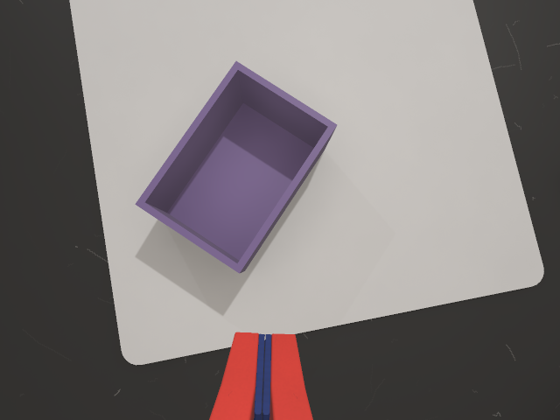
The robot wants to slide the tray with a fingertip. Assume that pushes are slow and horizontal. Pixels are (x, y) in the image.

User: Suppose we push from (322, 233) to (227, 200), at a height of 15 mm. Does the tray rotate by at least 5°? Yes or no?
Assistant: Yes
